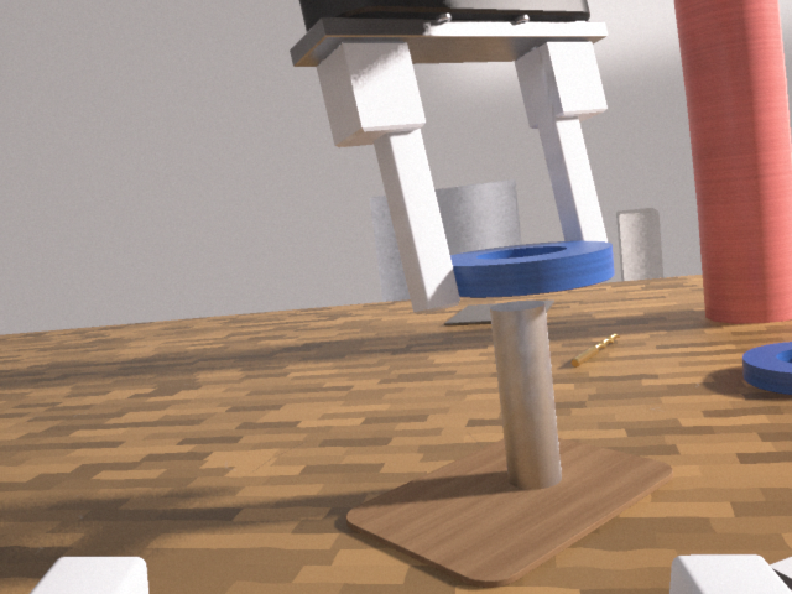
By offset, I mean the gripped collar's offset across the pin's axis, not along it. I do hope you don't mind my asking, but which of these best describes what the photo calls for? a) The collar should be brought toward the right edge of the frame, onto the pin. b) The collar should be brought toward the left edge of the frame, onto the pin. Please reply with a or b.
b
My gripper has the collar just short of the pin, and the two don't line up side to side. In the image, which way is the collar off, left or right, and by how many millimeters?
Right, 3.1 mm
